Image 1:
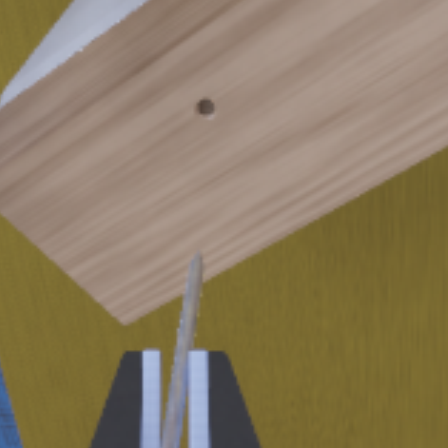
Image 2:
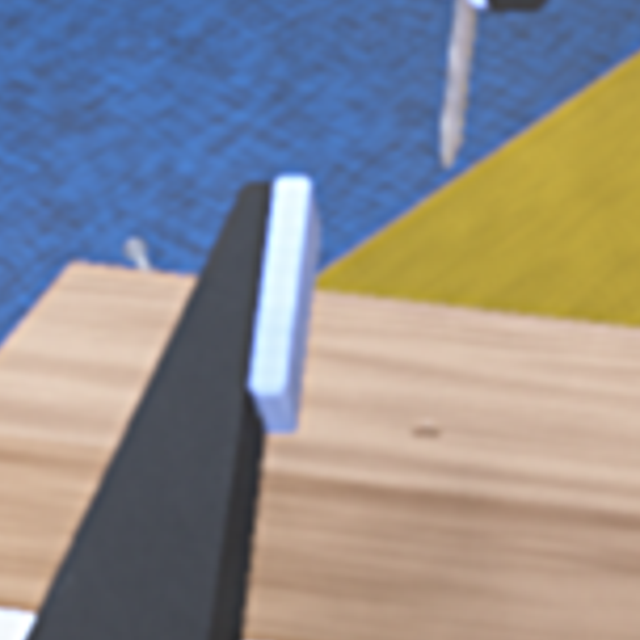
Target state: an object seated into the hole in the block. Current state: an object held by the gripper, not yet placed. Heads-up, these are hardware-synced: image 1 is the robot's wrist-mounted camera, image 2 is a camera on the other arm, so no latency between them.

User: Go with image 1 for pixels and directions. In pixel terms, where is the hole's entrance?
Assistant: (206, 109)

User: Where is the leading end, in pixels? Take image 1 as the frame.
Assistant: (199, 250)

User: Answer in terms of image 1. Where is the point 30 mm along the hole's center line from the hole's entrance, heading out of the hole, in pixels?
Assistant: (201, 222)

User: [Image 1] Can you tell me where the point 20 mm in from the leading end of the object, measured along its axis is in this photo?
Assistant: (183, 354)

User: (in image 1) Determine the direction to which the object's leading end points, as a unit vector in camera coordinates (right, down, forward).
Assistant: [0.11, -0.72, 0.69]

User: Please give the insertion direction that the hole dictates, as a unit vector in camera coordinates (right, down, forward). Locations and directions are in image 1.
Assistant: [0.05, -0.69, 0.72]

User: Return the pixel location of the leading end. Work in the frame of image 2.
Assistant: (447, 168)

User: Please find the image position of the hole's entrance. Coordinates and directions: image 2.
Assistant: (426, 429)

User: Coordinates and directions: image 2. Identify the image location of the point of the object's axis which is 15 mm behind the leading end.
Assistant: (461, 46)

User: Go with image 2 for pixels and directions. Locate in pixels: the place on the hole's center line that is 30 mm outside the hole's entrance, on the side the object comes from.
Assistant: (433, 204)

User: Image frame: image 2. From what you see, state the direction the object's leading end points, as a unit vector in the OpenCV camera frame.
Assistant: [-0.15, 0.90, 0.42]

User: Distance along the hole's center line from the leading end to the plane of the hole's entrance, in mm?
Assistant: 34.2 mm

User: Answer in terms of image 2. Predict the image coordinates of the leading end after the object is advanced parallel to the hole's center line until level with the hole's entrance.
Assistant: (438, 424)

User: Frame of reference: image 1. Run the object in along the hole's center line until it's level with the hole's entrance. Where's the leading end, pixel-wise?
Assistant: (205, 118)

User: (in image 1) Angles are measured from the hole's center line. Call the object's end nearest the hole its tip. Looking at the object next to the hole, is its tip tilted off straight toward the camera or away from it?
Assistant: Its tip is tilted off toward the camera.

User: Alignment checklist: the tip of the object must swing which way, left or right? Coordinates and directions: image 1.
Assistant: left

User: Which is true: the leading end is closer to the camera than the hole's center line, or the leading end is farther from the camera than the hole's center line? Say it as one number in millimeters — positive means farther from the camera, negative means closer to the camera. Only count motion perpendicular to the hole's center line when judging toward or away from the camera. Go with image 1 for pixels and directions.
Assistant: 1.8

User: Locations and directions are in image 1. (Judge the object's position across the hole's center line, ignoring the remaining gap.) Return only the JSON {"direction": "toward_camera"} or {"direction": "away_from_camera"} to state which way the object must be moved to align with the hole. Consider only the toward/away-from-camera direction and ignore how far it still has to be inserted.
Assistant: {"direction": "toward_camera"}
